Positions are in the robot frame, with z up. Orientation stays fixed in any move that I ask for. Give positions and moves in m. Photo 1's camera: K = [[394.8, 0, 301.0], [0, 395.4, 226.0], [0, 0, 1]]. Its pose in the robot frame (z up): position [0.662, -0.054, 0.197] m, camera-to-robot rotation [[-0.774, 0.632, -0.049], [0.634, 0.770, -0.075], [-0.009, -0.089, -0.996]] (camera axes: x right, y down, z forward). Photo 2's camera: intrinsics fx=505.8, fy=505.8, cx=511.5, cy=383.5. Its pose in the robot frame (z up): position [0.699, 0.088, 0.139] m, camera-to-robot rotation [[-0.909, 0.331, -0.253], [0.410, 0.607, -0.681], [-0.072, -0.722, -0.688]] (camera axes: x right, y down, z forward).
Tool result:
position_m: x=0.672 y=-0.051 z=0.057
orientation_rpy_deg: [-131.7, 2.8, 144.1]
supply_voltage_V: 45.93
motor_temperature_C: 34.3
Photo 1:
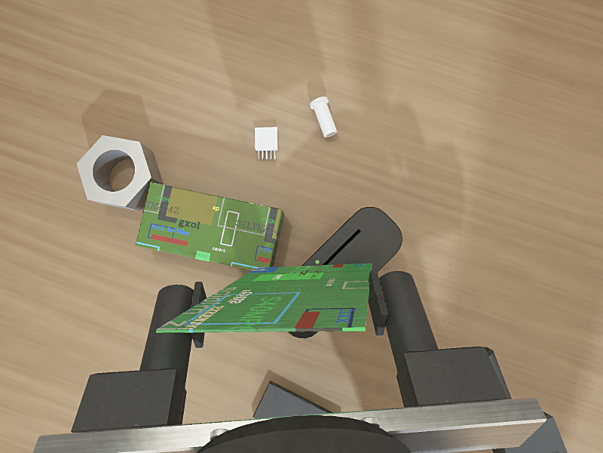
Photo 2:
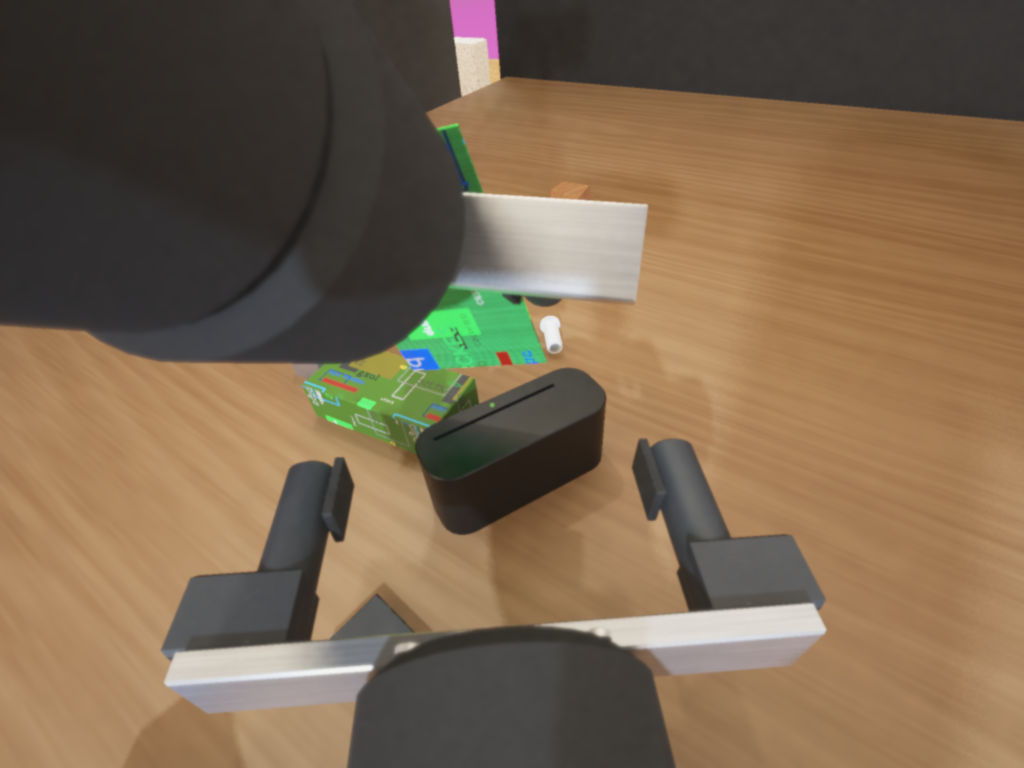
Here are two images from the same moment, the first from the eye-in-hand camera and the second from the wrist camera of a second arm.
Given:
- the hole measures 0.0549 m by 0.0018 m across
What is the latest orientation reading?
[-131.7, 2.8, 144.1]
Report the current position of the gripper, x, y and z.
x=0.672 y=-0.051 z=0.057
